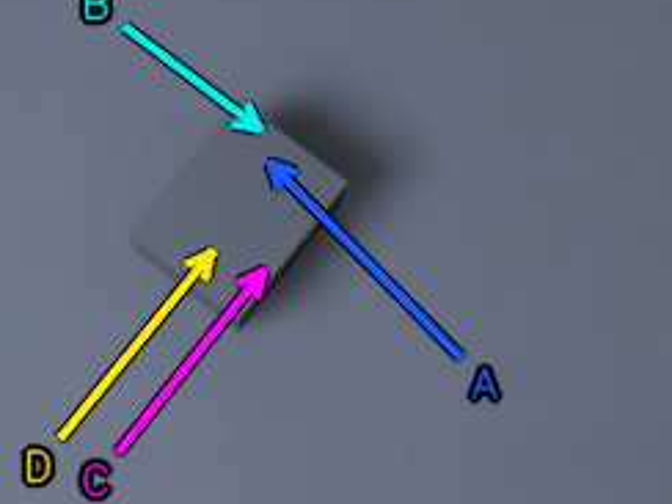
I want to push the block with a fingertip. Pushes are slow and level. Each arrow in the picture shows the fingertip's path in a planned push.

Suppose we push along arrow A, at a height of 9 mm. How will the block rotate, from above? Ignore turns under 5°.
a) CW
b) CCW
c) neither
b
